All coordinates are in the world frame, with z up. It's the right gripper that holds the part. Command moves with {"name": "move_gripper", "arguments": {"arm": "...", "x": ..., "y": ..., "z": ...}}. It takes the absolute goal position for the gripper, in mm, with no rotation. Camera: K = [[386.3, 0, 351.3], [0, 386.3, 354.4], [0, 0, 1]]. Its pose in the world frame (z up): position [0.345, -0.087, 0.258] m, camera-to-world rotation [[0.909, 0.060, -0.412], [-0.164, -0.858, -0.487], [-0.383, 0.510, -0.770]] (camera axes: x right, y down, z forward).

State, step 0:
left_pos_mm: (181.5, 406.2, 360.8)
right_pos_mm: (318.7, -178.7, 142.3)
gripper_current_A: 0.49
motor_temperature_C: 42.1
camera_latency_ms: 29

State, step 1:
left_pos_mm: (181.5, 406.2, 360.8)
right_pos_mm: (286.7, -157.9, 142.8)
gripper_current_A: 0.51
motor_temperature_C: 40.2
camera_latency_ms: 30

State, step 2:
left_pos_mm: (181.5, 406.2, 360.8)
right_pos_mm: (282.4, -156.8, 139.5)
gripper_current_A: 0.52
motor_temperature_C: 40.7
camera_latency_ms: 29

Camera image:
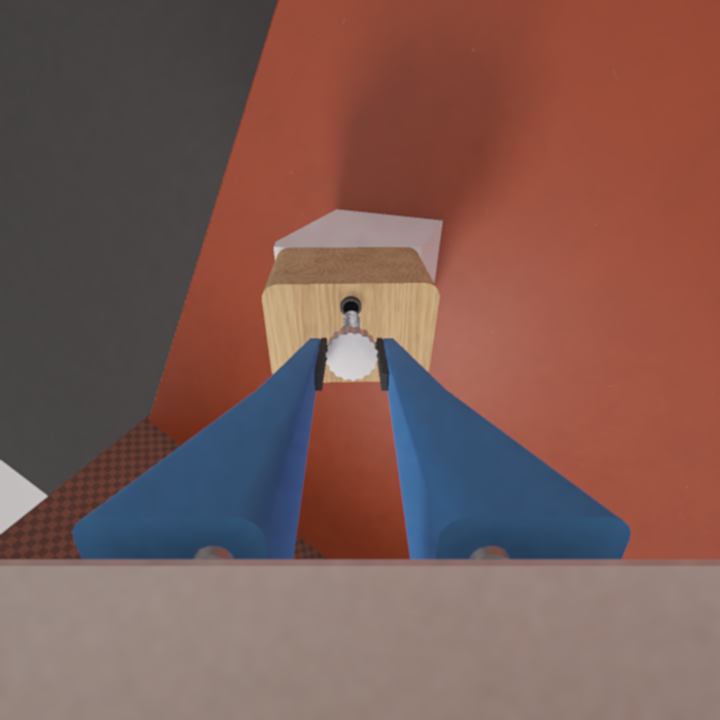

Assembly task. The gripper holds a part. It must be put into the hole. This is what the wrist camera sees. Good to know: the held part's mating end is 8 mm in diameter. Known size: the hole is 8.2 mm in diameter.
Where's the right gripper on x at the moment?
282.4 mm
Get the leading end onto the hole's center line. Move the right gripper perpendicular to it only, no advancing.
{"name": "move_gripper", "arguments": {"arm": "right", "x": 282.4, "y": -156.8, "z": 139.5}}
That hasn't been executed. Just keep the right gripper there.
{"name": "move_gripper", "arguments": {"arm": "right", "x": 282.4, "y": -156.8, "z": 139.5}}
